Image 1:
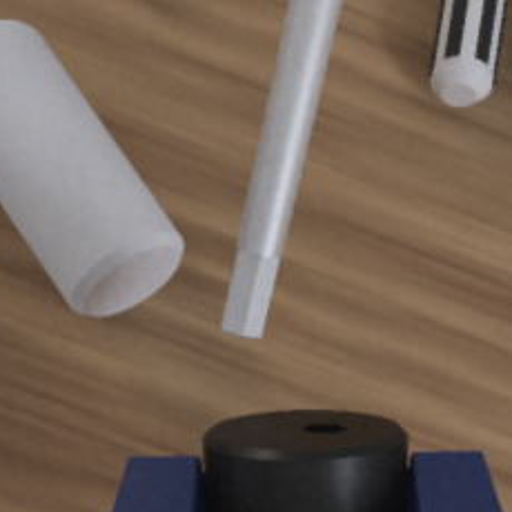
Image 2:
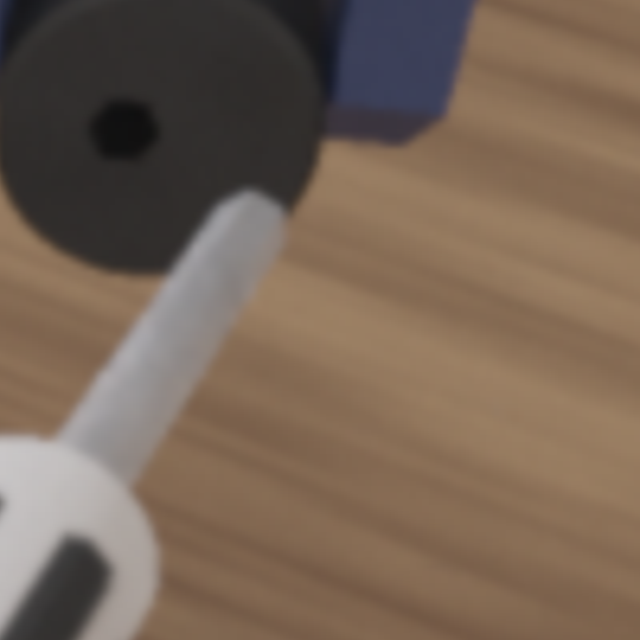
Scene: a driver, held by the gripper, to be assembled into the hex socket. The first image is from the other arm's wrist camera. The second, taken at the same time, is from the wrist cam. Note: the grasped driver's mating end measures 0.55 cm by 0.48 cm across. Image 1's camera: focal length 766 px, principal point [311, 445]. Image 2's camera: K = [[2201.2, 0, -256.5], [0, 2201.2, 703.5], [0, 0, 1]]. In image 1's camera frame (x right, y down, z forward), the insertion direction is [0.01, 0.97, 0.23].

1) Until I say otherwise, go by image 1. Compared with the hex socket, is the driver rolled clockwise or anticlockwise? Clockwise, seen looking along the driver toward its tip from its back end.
Clockwise
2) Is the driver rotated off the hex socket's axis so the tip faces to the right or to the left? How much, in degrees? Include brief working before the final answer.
Tip at [240, 334]
30 mm back along its center line: [299, 72]
If it were straight, that would be at [230, 67]
The difference has a component of 69.1 px to the right
At about 8.93 px/mm, that's 69.1 / 8.93 = 7.7 mm
Its back end leans asin(7.7 / 30) = 15° that way, so its tip points to the left
Answer: Left, 15°
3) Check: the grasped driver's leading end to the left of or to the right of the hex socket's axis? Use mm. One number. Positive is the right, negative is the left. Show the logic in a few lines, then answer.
Tip at [240, 334], hex socket at [324, 428]
Gap along the axis ≈ 12.0 mm
Pushed straight in, it lands at [243, 429]
Its miss has a component of 80.7 px to the left
Scale that way ≈ 7.92 px/mm
Offset = 80.7 / 7.92 = 10.2 mm
Answer: -10.2
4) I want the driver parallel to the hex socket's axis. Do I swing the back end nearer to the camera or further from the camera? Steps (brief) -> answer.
If it were straight, the driver would be seen about 85° from end-on
It's seen about 79° from end-on
Its back end leans 85 - 79 = 6° nearer to the camera, so its tip points further from the camera
Answer: Further
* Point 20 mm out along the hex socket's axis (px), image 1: [322, 265]
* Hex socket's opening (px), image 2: [123, 130]
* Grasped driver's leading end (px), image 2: [252, 224]
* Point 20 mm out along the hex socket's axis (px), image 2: [108, 263]
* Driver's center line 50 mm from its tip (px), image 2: [27, 563]
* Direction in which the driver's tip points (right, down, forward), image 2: [0.43, -0.55, 0.72]
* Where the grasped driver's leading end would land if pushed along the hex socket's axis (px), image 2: [254, 145]
